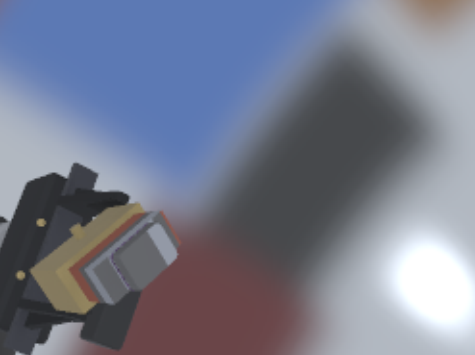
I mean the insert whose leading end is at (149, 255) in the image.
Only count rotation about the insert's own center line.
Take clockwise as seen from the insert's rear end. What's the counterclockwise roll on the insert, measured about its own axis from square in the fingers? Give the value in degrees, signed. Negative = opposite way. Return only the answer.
31
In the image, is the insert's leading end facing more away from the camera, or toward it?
Toward
